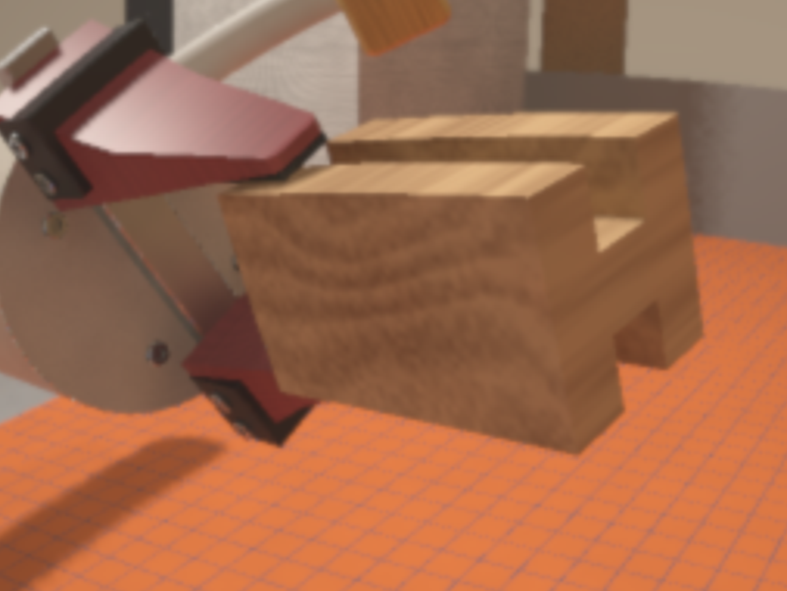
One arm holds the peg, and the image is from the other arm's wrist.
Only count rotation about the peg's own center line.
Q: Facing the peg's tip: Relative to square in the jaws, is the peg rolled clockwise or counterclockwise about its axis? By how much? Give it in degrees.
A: Clockwise, 18 degrees
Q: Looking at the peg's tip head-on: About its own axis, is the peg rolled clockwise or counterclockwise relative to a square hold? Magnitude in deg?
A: Clockwise, 18 degrees
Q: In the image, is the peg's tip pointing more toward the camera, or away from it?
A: Toward
